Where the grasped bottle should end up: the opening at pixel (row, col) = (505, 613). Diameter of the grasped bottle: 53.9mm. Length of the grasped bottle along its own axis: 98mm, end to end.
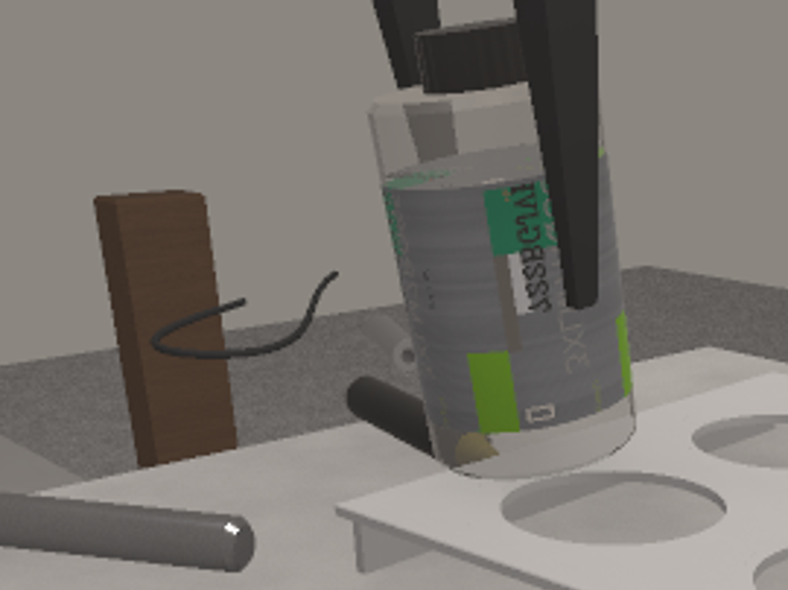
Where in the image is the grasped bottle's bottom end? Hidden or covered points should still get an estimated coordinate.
[536, 443]
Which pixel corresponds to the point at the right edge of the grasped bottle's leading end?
[629, 431]
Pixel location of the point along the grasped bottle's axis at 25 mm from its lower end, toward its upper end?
[521, 349]
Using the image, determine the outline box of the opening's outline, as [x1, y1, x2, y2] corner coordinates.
[500, 471, 726, 545]
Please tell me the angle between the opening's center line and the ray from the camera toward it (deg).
71
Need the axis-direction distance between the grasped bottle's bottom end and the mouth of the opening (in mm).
6.4
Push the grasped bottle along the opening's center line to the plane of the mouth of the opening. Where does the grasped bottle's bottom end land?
[536, 467]
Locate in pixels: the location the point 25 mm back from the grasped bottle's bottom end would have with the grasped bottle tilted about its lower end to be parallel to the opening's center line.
[533, 347]
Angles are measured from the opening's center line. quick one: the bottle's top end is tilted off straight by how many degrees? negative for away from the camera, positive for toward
+4°
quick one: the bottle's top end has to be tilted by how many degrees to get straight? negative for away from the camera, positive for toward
-4°
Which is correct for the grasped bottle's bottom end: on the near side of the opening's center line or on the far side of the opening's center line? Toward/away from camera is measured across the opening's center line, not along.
far side
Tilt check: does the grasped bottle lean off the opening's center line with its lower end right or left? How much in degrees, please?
7° right
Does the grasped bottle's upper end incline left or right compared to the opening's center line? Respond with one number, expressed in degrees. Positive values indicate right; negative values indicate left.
-7
